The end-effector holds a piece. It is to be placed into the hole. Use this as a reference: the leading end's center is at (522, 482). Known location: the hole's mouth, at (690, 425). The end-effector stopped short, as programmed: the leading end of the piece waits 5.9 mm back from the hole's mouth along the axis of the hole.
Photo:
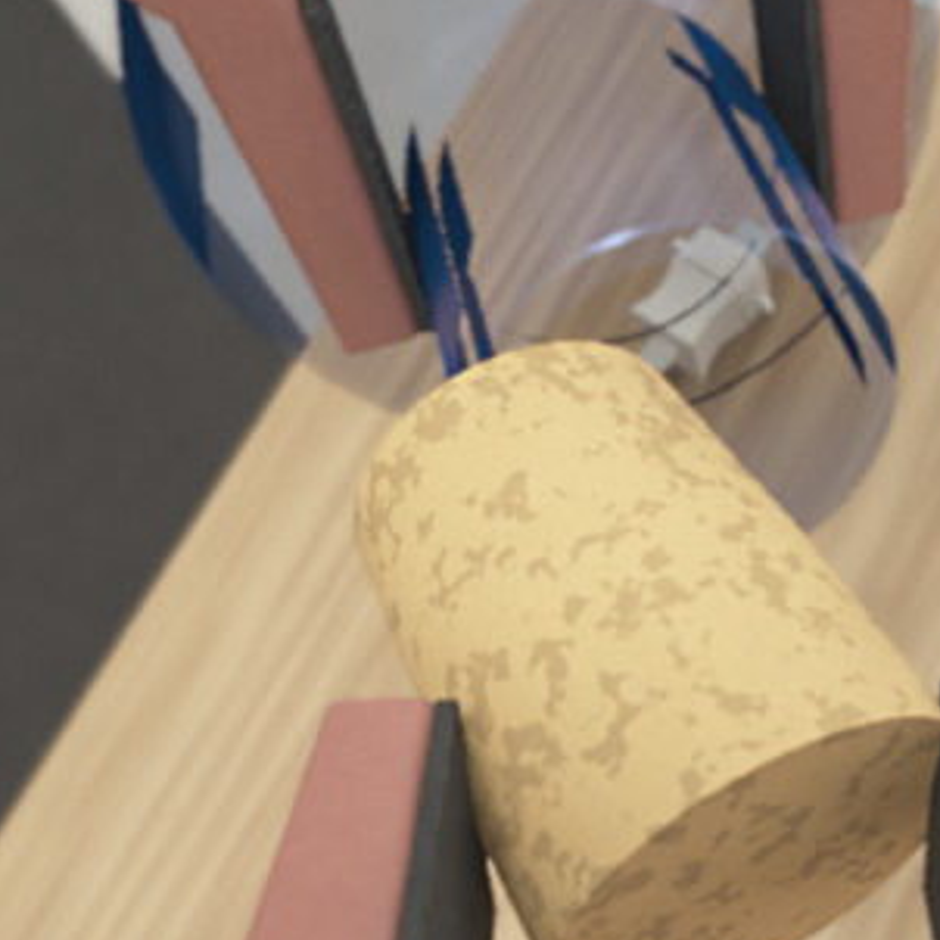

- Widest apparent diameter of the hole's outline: 373 px
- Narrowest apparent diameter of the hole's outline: 298 px
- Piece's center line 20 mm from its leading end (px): (650, 684)
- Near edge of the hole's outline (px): (646, 266)
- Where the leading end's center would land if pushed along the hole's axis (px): (509, 433)
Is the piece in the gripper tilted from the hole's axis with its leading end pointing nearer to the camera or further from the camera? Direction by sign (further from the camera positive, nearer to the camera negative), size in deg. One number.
-12
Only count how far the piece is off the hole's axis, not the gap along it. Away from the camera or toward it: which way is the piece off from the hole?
toward
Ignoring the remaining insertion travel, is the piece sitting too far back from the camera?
No.
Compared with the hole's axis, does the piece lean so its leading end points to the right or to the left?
Left
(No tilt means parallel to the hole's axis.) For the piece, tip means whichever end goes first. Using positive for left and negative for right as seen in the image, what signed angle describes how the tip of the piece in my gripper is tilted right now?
12°
